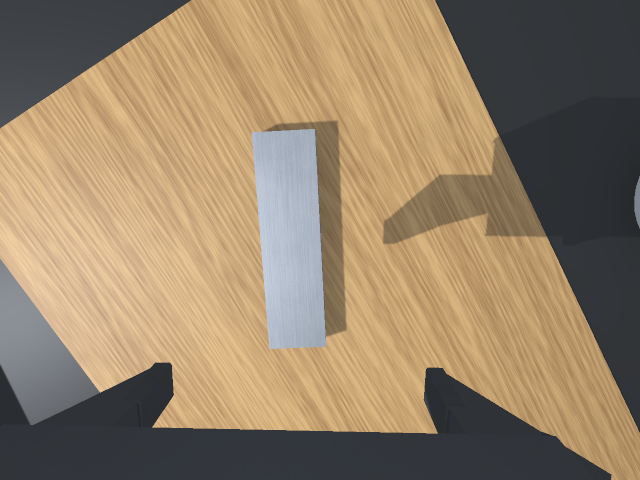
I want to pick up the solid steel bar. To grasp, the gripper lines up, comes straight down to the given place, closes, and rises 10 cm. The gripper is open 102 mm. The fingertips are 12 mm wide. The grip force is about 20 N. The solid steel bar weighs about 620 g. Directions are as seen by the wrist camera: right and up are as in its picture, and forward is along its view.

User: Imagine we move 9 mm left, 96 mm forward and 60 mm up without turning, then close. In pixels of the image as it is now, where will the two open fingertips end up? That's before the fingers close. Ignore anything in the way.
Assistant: (217, 234) and (370, 237)

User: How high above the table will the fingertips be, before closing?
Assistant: 3 mm

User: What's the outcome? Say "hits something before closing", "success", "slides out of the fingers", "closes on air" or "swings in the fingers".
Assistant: success

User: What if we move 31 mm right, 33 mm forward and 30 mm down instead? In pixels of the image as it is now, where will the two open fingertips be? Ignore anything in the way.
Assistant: (261, 414) and (467, 419)
